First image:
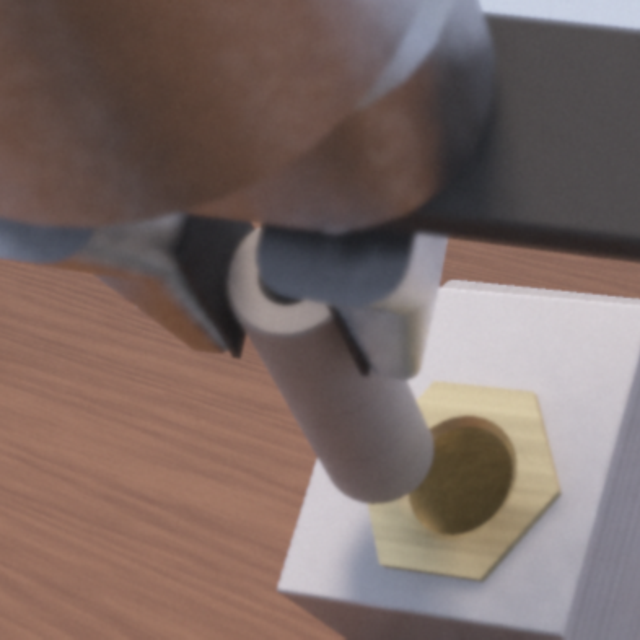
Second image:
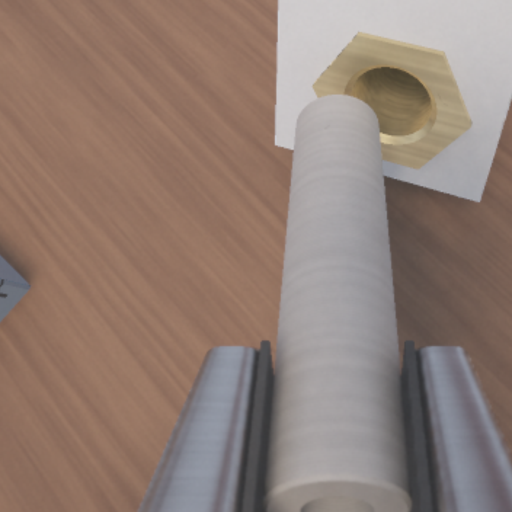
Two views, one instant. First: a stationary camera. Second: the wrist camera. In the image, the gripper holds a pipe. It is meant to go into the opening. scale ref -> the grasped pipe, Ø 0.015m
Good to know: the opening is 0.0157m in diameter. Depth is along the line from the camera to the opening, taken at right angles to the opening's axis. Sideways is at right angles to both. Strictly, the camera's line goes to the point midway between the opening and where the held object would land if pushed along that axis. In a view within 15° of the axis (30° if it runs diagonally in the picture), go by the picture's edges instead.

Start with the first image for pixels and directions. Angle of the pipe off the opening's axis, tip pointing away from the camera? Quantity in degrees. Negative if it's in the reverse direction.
16
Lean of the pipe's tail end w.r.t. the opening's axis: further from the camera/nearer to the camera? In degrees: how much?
Nearer, 16 degrees
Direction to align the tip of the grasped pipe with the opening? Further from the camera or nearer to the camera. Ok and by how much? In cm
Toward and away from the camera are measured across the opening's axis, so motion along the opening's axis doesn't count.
Nearer, 0.60 cm
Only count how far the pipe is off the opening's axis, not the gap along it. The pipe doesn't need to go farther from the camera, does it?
No, it doesn't.
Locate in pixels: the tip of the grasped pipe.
(377, 451)
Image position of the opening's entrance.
(456, 477)
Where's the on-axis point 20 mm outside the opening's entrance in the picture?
(389, 421)
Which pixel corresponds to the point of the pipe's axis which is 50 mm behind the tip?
(307, 312)
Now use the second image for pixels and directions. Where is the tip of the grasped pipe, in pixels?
(337, 128)
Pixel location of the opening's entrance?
(389, 106)
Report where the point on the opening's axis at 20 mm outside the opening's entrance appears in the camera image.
(359, 173)
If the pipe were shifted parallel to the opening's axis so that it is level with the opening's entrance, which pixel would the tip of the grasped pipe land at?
(352, 100)
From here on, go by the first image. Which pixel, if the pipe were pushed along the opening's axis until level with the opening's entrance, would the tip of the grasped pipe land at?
(409, 476)
